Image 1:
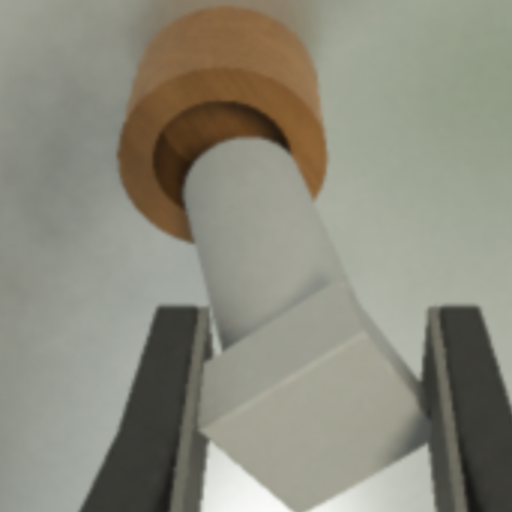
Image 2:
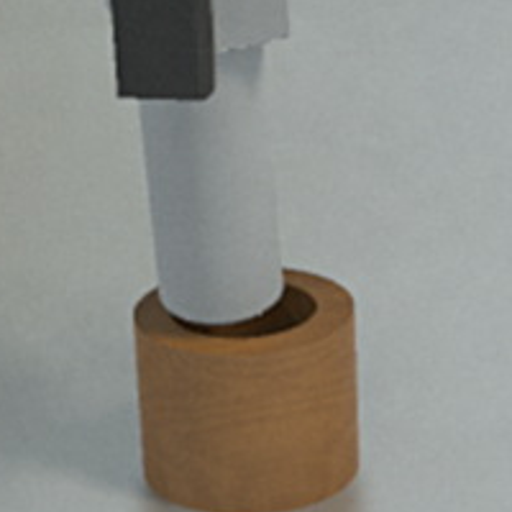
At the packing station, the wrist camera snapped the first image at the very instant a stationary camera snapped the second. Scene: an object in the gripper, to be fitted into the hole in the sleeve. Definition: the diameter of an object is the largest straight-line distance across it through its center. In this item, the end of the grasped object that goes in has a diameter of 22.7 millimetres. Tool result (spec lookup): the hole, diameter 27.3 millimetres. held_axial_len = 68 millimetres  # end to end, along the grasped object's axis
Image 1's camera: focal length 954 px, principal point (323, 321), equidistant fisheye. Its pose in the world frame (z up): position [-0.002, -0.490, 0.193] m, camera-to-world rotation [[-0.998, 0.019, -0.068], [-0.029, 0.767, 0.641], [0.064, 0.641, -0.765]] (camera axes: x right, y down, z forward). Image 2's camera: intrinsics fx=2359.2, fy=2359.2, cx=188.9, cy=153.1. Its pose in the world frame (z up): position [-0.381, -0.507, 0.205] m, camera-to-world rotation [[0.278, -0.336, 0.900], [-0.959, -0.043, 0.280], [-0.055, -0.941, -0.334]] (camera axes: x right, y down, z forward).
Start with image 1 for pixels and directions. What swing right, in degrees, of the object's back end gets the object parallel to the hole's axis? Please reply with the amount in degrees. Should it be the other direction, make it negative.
-10
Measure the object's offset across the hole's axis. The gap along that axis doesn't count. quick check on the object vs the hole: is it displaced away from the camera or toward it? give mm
away from the camera, 2.7 mm
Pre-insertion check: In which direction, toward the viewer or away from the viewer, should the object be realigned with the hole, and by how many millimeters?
Toward the viewer, 2.7 mm
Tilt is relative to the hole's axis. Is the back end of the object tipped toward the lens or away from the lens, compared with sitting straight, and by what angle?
Toward the lens, 2°
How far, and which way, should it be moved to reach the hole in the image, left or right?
3.9 mm left
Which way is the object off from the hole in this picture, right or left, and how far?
Right, 3.9 mm
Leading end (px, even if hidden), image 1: (241, 186)
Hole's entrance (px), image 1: (222, 162)
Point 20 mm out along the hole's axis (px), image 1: (219, 219)
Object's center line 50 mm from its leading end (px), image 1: (299, 351)
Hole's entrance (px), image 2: (243, 308)
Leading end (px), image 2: (221, 294)
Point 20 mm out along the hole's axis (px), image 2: (238, 207)
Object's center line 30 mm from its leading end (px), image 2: (208, 152)
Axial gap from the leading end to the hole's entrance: 4.2 mm
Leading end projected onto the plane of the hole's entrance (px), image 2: (222, 315)
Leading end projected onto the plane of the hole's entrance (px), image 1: (241, 175)
